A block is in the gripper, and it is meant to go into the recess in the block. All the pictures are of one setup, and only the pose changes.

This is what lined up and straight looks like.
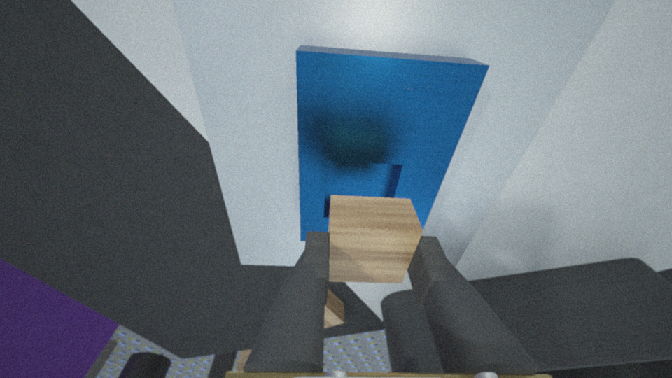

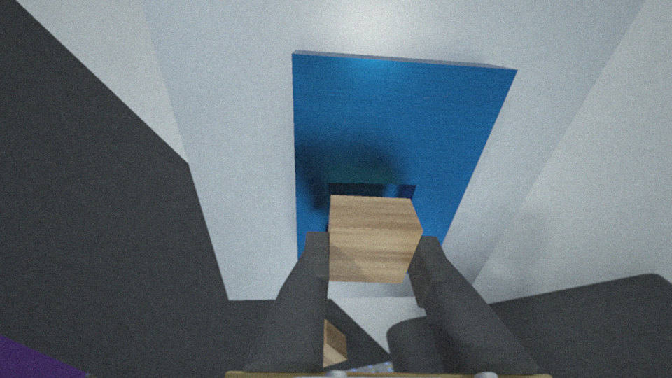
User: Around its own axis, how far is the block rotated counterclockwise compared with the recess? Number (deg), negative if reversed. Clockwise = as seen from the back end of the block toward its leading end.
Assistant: 0.0
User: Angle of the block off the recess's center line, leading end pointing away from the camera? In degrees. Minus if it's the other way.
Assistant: -2.5
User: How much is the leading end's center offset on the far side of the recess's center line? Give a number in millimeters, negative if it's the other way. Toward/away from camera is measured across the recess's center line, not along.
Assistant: 1.3
